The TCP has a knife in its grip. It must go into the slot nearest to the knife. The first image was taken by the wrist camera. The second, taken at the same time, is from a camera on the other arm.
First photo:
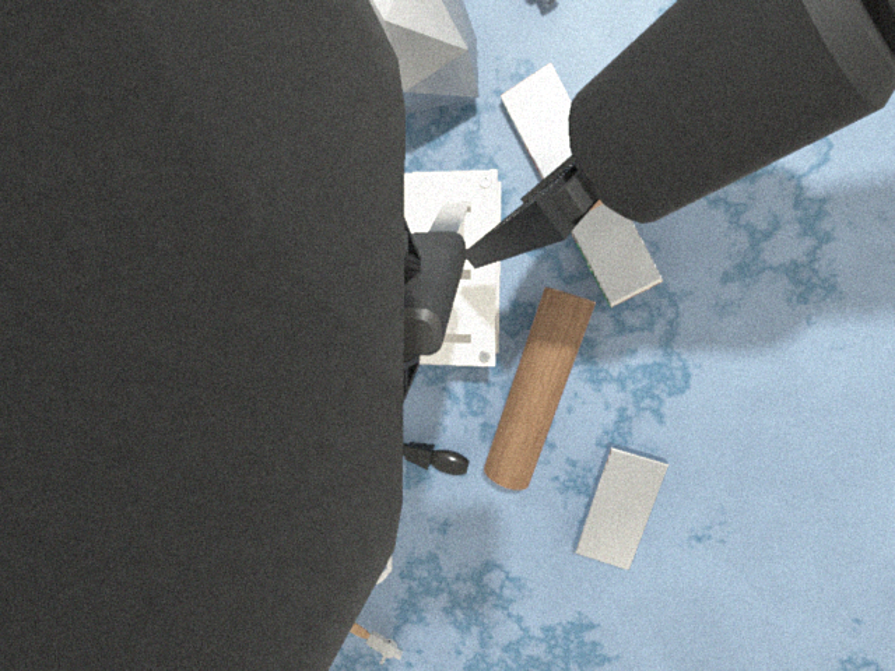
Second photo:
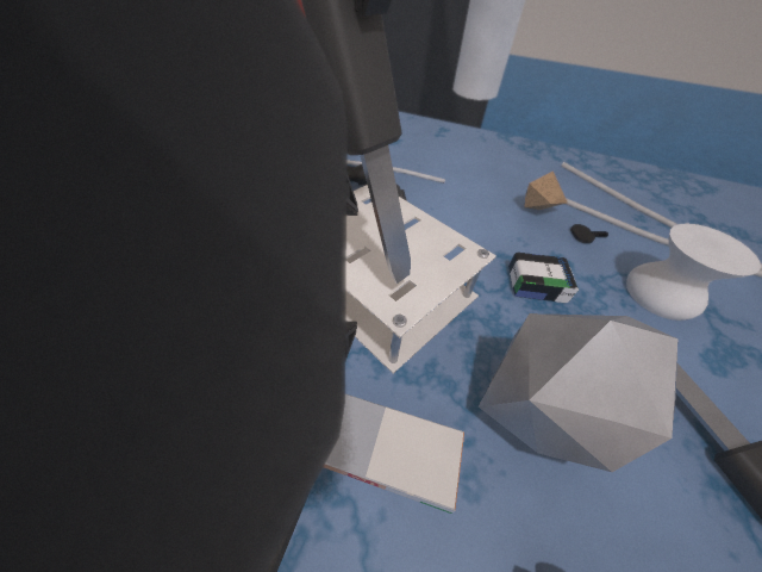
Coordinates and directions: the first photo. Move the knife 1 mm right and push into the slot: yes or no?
No. That move goes the wrong way. Tilt the knife's back end 22° up in the image, pivoting on its tip. Shift the knife 1 mm left. Then slide it straight in.
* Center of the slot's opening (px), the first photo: (456, 207)
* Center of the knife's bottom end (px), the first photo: (456, 204)
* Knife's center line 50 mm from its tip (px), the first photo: (440, 240)
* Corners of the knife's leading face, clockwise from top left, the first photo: (447, 203), (465, 203), (465, 205), (447, 206)
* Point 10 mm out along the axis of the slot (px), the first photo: (453, 204)
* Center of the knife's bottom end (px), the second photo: (402, 278)
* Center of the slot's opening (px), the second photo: (402, 290)
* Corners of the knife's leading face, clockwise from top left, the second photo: (395, 283), (408, 273), (410, 274), (397, 283)
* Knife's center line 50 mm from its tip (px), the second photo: (379, 171)
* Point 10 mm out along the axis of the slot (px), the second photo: (405, 276)
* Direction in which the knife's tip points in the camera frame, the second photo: [0.22, 0.82, 0.53]
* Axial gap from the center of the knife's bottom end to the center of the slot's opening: 10 mm
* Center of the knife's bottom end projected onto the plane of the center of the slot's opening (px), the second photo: (400, 291)
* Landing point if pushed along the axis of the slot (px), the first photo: (459, 207)
